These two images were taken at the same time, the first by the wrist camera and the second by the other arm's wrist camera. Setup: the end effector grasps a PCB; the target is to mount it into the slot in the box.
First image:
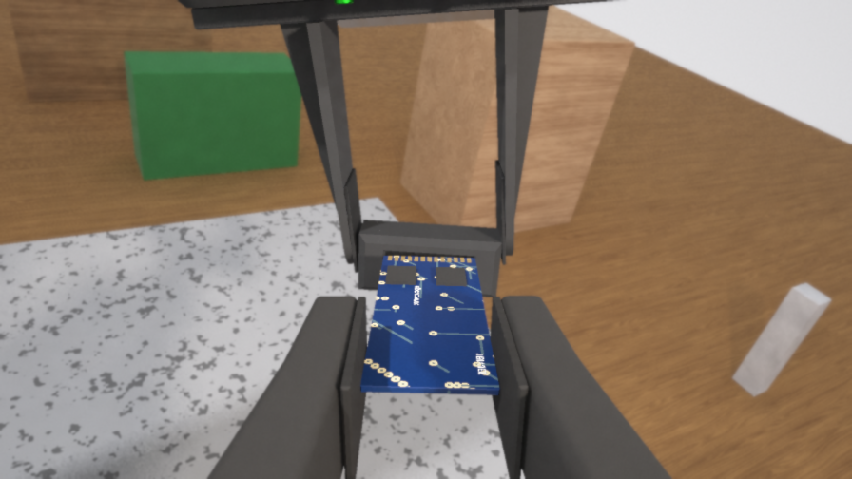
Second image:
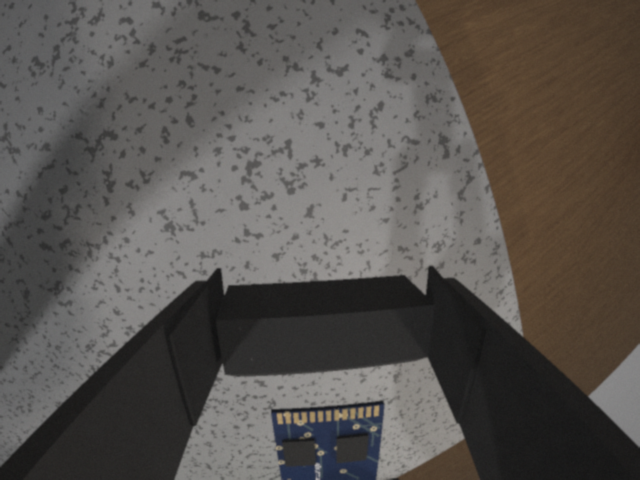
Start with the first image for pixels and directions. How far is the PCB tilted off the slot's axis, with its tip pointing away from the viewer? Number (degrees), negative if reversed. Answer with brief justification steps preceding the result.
If it were straight, the PCB would be seen about 23° from end-on
It's seen about 23° from end-on
Its back end leans 23 - 23 = 0°
So: 0

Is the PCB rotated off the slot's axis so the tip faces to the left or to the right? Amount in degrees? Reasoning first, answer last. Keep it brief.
Tip at (429, 258)
50 mm back along its center line: (429, 345)
If it were straight, that would be at (428, 345)
The difference has a component of 1.7 px to the right
At about 4.38 px/mm, that's 1.7 / 4.38 = 0.4 mm
Its back end leans asin(0.4 / 50) = 0° that way
So: 0°

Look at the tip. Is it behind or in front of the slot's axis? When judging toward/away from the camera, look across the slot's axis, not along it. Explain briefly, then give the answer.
The first image: tip at (429, 258), slot at (429, 258)
The second image: tip at (328, 407), slot at (325, 362)
Let g be the gap along the axis, d the offset away from the first image's camera, and s the offset to the right in the first image
s ≈ 0.1 mm
In the first image it looks 0.1 mm out along the axis: 0.4 g + 0.92 d = 0.1
In the second image it looks 11.5 mm out along the axis: 0.83 g - 0.56 d - 0.04 s = 11.5
Solving: g = 10.8 mm, d = -4.6 mm
So: In front

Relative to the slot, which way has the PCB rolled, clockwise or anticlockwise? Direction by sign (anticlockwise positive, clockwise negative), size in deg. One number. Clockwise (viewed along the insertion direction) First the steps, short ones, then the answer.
Across its tip, its midline runs from (383, 257) to (474, 259)
Matched to the slot, that would run from (383, 256) to (474, 261)
So it's rolled about 2° anticlockwise
So: 2
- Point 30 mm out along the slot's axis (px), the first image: (428, 301)
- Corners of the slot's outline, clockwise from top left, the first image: (384, 251), (473, 257), (473, 265), (384, 259)
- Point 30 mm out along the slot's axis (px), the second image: (327, 445)
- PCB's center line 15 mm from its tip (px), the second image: (329, 447)
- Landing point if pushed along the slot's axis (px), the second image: (327, 373)
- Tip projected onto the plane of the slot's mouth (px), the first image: (429, 245)
